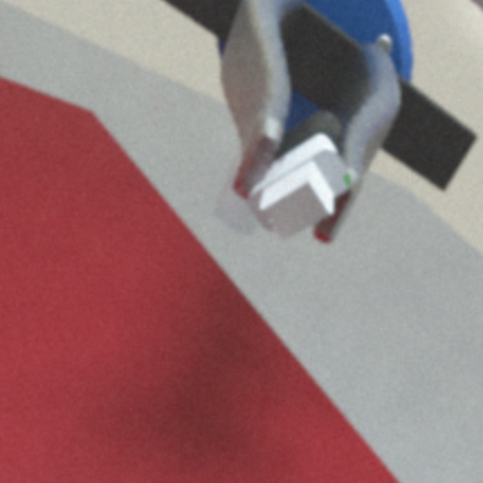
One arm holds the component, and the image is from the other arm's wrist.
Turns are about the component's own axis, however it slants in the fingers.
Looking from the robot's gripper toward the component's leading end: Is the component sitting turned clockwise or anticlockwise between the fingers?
Anticlockwise
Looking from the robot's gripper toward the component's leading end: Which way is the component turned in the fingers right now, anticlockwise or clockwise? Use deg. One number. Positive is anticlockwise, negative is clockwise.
+29.3
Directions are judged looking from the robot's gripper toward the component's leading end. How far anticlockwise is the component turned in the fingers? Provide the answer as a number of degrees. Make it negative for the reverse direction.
+29.3
